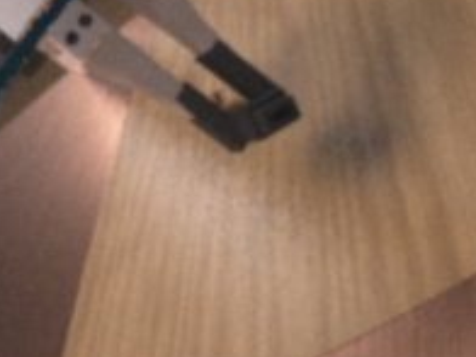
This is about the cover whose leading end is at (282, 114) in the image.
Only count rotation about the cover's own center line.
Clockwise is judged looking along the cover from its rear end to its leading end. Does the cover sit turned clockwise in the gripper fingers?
no
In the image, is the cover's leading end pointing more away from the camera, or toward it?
toward
